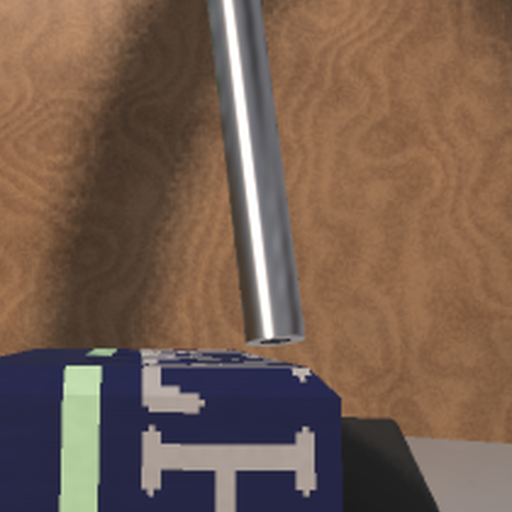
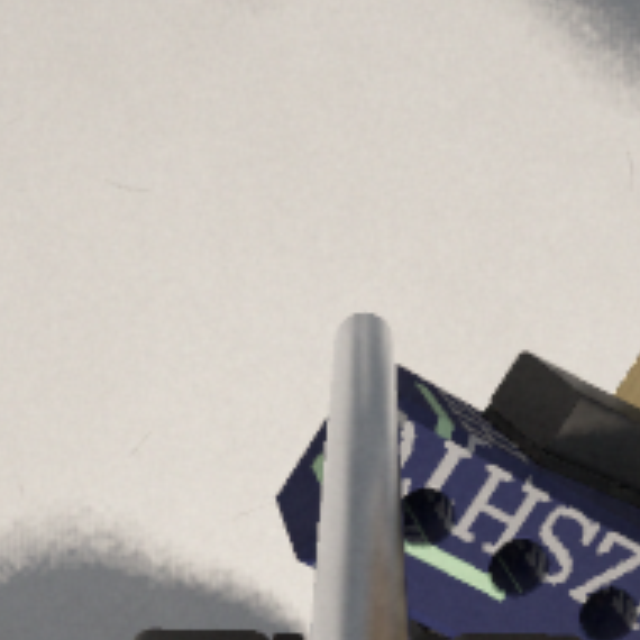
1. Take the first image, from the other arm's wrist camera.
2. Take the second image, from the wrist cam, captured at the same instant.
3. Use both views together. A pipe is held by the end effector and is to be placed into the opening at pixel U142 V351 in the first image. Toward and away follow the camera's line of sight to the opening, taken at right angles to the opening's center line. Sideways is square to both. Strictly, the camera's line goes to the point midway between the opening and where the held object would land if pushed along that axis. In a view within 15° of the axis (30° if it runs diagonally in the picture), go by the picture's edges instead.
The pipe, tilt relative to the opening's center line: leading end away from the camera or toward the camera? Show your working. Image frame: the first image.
If it were straight, the pipe would be seen about 89° from end-on
It's seen about 99° from end-on
Its rear end leans 99 - 89 = 10° away from the camera, so its leading end points toward the camera
=> Toward

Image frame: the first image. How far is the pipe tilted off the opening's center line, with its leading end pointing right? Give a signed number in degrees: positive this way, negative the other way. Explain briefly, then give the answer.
Leading end at (275, 341)
30 mm back along its center line: (244, 91)
If it were straight, that would be at (274, 77)
The difference has a component of 27.5 px left
At about 8.52 px/mm, that's 27.5 / 8.52 = 3.2 mm
Its rear end leans asin(3.2 / 30) = 6° that way, so its leading end points right
=> 6

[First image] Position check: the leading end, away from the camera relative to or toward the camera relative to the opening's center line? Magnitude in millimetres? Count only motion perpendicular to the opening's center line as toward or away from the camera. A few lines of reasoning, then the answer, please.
The first image: leading end at (275, 341), opening at (142, 351)
The second image: leading end at (364, 341), opening at (424, 517)
Let g be the gap along the axis, d the offset away from the first image's camera, and s the offset to the right in the first image
s ≈ 13.4 mm
In the first image it looks 1.2 mm out along the axis: 1.0 g + 0.02 d = 1.2
In the second image it looks -20.2 mm out along the axis: 0.46 g - 0.8 d - 0.38 s = -20.2
Solving: g = 0.8 mm, d = 19.4 mm
=> Away, 19.4 mm
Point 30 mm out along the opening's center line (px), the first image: (147, 39)
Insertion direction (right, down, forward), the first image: [-0.01, 0.99, -0.16]
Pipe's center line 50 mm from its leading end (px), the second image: (361, 523)
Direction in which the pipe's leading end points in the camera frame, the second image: [0.00, -0.25, 0.97]
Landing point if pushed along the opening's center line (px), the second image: (362, 338)
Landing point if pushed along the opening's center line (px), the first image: (275, 348)

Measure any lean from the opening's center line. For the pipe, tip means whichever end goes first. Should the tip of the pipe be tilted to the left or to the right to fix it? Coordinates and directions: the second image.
The tip should be tilted to the left.
